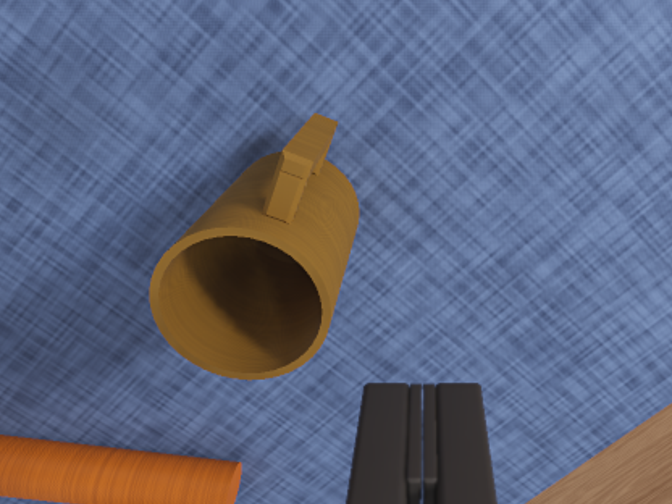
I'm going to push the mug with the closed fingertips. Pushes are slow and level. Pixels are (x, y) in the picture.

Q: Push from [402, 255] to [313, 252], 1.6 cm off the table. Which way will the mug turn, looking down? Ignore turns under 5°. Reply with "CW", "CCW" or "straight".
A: CW
